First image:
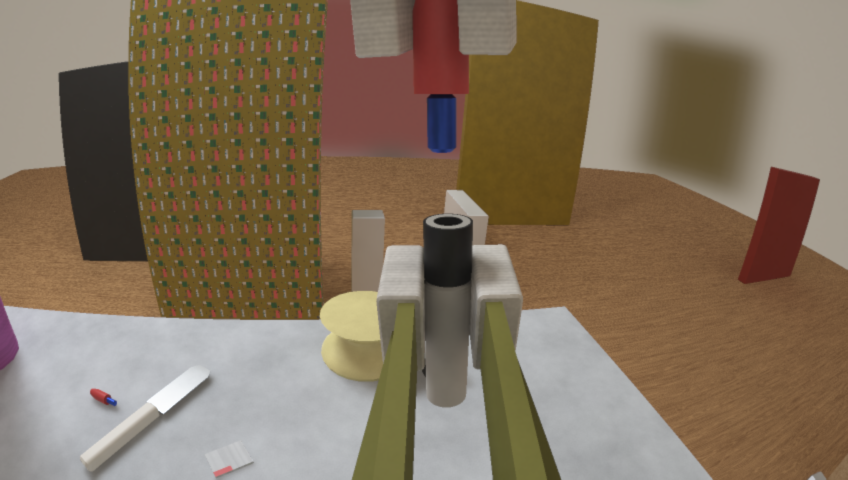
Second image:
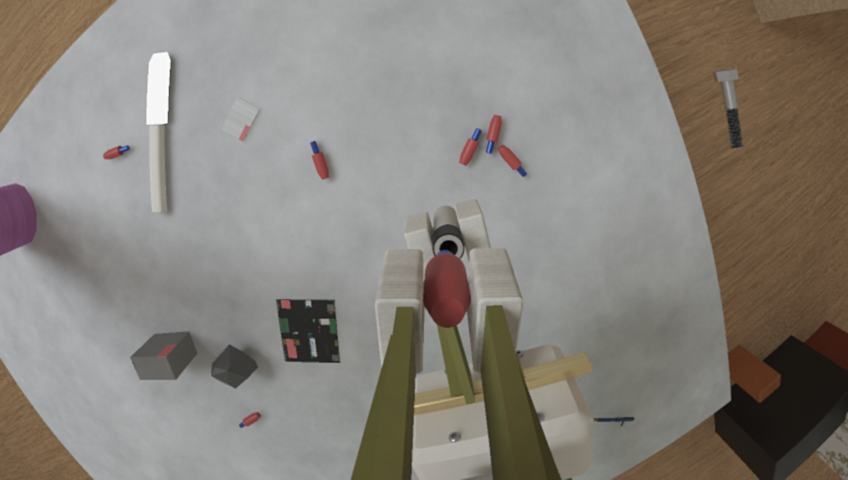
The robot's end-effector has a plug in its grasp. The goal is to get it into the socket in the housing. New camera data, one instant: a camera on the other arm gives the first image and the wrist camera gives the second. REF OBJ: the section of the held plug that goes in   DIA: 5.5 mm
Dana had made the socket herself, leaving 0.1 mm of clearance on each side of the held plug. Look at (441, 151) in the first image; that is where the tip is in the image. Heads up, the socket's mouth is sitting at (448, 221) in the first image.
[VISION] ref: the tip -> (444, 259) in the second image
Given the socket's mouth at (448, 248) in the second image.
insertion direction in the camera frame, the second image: [0.02, -0.25, 0.97]
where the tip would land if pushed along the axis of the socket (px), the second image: (443, 245)
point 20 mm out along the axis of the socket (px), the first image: (447, 118)
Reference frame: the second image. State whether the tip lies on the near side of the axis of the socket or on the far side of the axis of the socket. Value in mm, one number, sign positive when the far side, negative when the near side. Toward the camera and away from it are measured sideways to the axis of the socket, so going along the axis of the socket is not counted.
-1.3
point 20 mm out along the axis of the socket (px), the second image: (450, 271)
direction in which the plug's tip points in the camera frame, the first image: [0.01, 0.94, 0.35]
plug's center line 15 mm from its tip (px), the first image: (441, 72)
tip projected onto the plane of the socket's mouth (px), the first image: (442, 218)
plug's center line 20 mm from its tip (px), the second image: (446, 286)
